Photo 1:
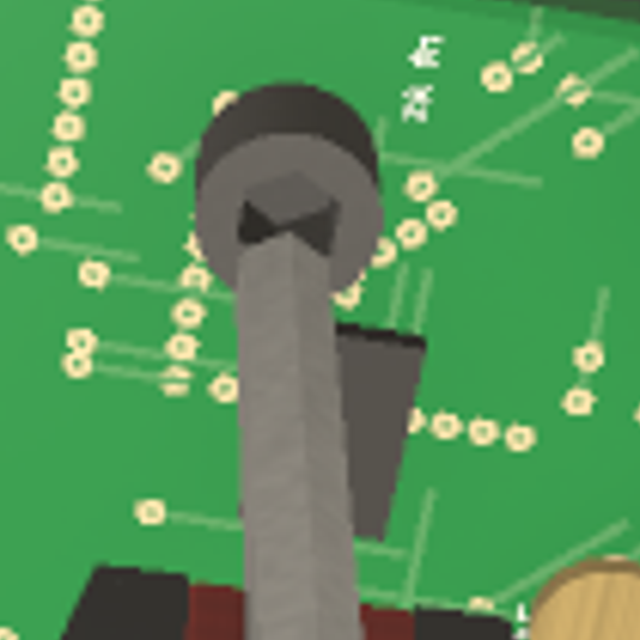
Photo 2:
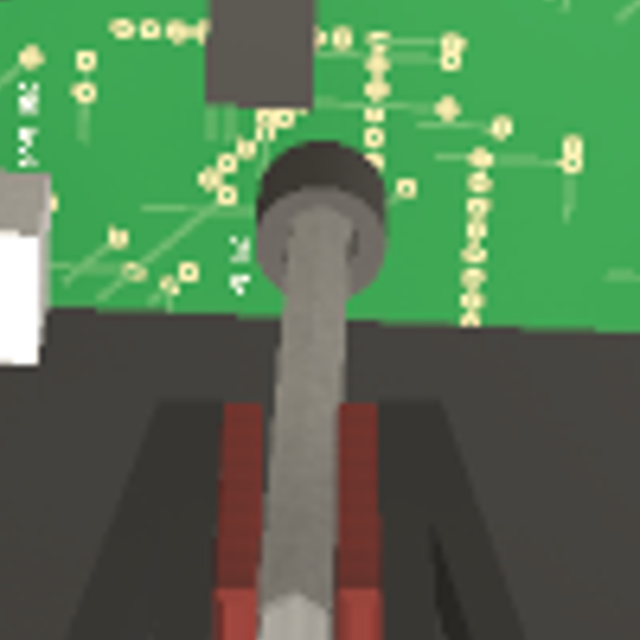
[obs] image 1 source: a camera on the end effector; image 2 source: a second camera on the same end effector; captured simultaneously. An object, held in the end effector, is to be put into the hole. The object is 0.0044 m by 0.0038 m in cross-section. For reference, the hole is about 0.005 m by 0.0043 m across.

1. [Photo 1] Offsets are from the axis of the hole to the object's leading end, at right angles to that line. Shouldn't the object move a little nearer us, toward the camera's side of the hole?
Yes
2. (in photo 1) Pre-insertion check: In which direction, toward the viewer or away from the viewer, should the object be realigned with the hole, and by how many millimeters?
Toward the viewer, 1.9 mm
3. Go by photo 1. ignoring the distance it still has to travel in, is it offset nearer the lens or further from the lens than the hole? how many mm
further from the lens, 1.9 mm
